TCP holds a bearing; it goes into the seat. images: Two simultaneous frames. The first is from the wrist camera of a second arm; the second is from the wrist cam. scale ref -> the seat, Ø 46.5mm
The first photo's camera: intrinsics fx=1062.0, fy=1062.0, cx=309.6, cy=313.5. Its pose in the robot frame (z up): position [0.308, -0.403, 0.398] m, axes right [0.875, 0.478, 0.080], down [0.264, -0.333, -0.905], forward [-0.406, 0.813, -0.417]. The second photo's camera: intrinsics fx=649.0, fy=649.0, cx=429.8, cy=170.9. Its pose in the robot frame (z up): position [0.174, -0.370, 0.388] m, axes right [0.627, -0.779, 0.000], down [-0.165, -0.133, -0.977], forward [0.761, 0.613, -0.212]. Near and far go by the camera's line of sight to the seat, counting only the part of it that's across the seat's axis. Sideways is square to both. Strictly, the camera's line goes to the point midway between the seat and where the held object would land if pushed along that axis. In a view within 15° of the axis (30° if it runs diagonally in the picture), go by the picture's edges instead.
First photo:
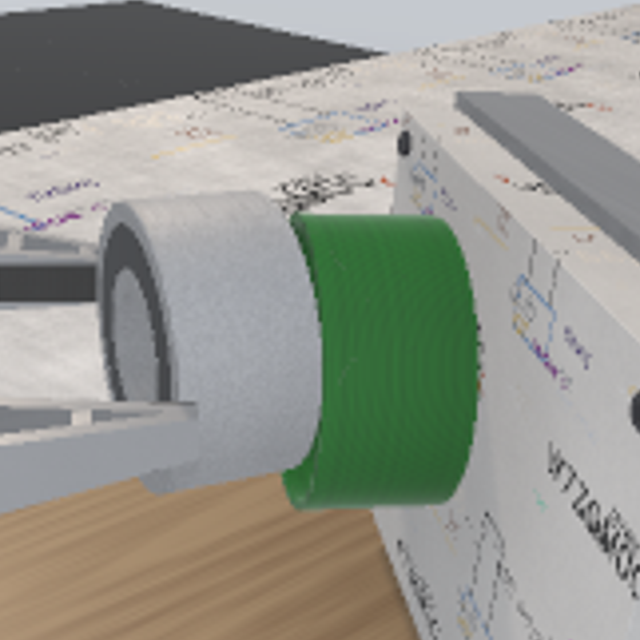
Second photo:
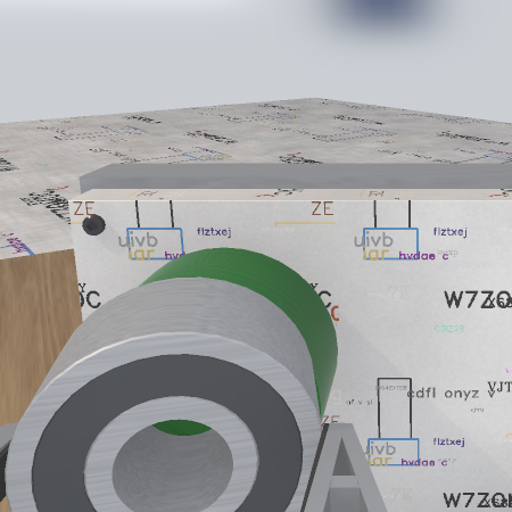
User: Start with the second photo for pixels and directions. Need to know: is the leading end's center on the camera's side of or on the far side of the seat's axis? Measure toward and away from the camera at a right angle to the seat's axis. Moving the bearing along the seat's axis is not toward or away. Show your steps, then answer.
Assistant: The second photo: leading end at x=188, y=393, seat at x=194, y=407
The first photo: leading end at x=262, y=330, seat at x=293, y=361
Let g be the gap along the axis, d the offset away from the second photo's camera, and s the offset to the right in the second photo
s ≈ -2.4 mm
In the second photo it looks -1.6 mm out along the axis: 0.6 g + 0.8 d + 0.01 s = -1.6
In the first photo it looks 5.0 mm out along the axis: 0.98 g + 0.16 d - 0.09 s = 5.0
Solving: g = 5.9 mm, d = -6.4 mm
So: camera's side

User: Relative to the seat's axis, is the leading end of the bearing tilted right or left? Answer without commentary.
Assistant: left
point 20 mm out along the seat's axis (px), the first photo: x=174, y=362
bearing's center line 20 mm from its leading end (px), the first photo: x=144, y=346
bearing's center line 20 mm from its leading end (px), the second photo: x=175, y=462
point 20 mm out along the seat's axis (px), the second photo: x=151, y=475
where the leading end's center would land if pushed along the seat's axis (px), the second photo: x=199, y=377
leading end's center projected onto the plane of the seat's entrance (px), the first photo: x=297, y=330
